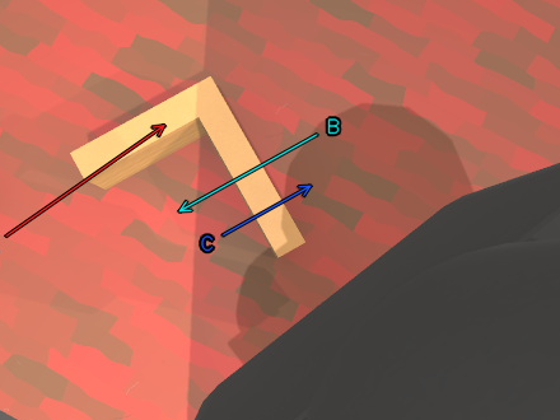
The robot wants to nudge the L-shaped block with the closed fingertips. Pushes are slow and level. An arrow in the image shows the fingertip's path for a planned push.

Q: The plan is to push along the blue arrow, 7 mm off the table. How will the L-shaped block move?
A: It slides, and turns counterclockwise by about 40° (seen from above).
